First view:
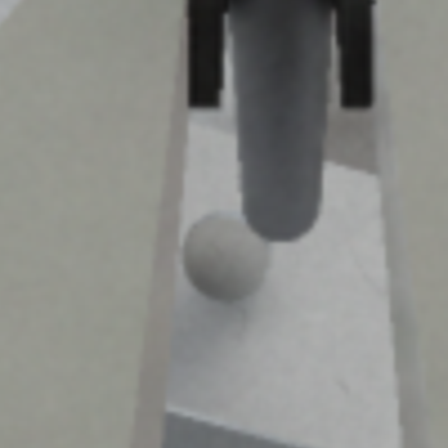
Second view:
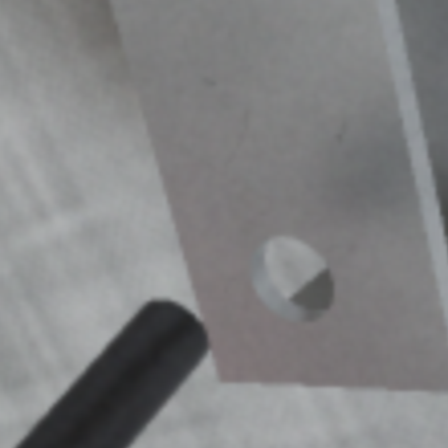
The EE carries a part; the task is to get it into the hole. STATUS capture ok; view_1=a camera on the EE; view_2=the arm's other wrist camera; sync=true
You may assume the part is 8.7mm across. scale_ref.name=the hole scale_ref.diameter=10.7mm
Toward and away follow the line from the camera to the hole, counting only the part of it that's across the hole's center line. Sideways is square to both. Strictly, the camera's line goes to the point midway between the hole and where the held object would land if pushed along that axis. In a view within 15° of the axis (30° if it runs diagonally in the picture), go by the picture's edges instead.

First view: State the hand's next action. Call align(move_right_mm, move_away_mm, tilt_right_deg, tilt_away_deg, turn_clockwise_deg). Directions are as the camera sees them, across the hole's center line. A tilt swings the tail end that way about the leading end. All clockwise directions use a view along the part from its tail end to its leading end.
align(-3.3, -2.1, 7, 3, 0)
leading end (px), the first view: (281, 202)
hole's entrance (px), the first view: (227, 255)
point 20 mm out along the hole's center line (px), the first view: (247, 206)
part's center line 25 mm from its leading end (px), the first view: (281, 129)
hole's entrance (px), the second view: (291, 280)
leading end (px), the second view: (172, 332)
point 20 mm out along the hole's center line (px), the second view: (190, 365)
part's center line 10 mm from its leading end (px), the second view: (123, 389)
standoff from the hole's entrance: 19.5 mm
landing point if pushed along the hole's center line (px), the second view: (272, 252)
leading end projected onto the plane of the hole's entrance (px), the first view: (259, 250)
